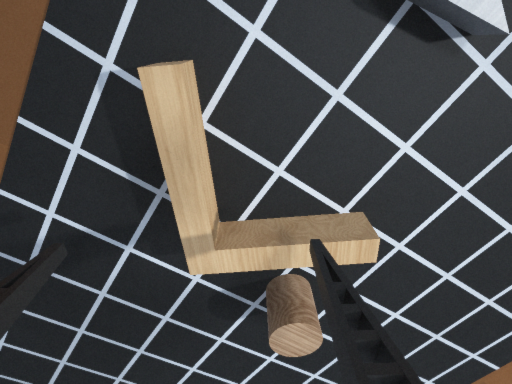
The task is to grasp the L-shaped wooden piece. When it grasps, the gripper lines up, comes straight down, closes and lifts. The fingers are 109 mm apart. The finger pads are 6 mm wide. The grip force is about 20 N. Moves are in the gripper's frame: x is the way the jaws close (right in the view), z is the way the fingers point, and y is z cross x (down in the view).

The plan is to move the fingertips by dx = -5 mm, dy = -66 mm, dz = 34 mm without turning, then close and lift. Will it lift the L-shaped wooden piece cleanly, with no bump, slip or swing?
Yes

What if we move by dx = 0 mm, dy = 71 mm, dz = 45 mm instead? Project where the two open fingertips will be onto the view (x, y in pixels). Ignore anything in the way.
(135, 285) and (289, 283)

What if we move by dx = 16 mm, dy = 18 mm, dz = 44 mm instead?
(143, 224) and (319, 221)

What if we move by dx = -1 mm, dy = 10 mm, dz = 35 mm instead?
(105, 221) and (296, 219)

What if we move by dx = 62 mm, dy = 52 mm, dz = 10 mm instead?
(216, 306) and (407, 303)
